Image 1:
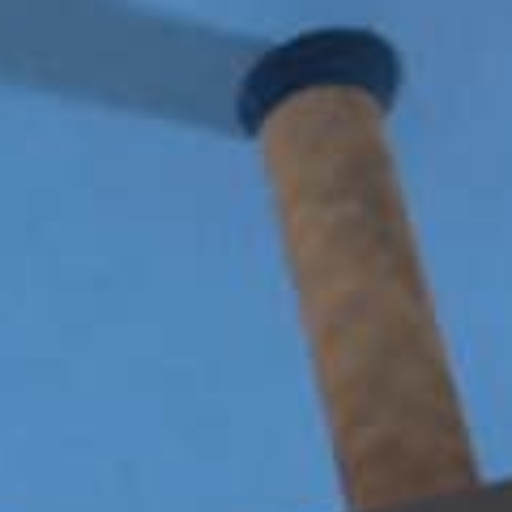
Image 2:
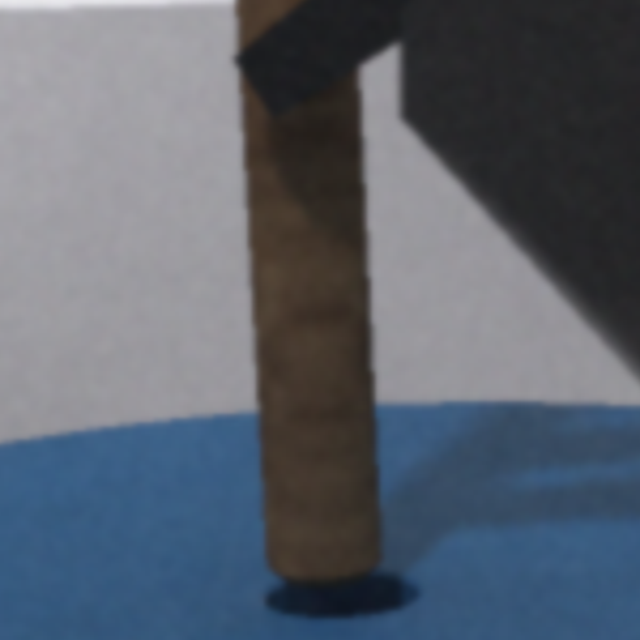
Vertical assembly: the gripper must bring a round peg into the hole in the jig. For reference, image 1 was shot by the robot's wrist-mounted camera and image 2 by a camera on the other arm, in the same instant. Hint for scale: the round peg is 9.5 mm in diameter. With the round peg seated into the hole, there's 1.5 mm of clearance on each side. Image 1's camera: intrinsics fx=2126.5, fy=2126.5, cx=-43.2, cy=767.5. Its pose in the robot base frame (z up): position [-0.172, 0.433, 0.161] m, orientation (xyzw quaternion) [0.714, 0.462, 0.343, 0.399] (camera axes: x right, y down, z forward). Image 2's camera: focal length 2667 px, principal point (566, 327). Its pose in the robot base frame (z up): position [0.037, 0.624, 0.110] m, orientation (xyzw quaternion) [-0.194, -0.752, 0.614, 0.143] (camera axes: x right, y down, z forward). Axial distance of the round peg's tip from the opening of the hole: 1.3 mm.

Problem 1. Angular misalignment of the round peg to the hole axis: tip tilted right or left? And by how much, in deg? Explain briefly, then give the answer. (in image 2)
Tip at (325, 576)
30 mm back along its center line: (306, 211)
If it were straight, that would be at (309, 211)
The difference has a component of 2.4 px left
At about 12.74 px/mm, that's 2.4 / 12.74 = 0.2 mm
Its back end leans asin(0.2 / 30) = 0° that way
So: 0 deg
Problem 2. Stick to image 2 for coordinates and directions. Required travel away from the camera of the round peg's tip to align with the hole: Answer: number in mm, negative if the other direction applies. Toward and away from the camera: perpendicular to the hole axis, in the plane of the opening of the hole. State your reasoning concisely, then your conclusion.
Image 2: tip at (325, 576), hole at (342, 592)
Image 1: tip at (315, 118), hole at (320, 92)
Let g be the gap along the axis, d the offset away from image 2's camera, and s the offset to the right in image 2
s ≈ -1.3 mm
In image 2 it looks 1.4 mm out along the axis: 0.95 g + 0.3 d = 1.4
In image 1 it looks -0.8 mm across the axis (right is positive): -0.93 d + 0.37 s = -0.8
Solving: g = 1.4 mm, d = 0.3 mm
So: -0.3
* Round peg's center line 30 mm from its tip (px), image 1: (397, 436)
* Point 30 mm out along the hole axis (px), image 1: (403, 407)
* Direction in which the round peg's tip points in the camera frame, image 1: [-0.12, -0.89, 0.44]
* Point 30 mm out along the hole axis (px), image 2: (326, 228)
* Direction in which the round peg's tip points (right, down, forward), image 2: [0.03, 0.98, 0.21]
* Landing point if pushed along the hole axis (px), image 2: (325, 592)
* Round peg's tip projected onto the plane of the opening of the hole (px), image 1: (312, 105)
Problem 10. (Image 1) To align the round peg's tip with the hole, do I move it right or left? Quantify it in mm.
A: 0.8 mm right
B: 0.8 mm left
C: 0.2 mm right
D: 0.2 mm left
A
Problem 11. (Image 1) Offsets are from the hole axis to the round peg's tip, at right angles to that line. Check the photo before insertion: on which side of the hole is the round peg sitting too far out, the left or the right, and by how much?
The left, 0.8 mm
